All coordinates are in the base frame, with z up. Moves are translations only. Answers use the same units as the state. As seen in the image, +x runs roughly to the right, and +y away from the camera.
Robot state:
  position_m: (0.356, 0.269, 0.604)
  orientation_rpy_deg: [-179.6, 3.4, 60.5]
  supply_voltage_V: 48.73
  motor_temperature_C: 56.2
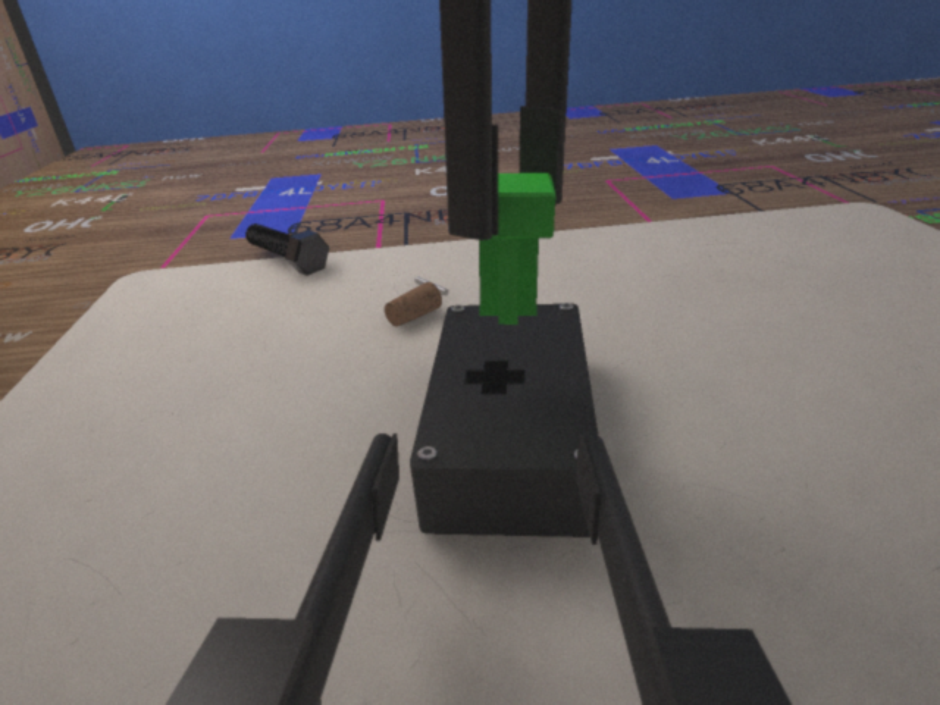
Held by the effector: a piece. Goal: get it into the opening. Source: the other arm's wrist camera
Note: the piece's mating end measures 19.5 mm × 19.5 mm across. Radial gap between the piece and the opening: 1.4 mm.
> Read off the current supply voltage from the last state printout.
48.73 V
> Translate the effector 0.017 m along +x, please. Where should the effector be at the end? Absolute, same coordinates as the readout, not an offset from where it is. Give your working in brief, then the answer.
Now at (0.356, 0.269, 0.604)
Move by (0.017, 0.000, 0.000)
x: 0.356 + 0.017 = 0.373
y: 0.269 + 0.000 = 0.269
z: 0.604 + 0.000 = 0.604
=> (0.373, 0.269, 0.604)
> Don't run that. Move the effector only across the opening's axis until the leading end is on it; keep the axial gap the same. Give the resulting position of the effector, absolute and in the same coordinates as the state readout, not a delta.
(0.350, 0.270, 0.604)
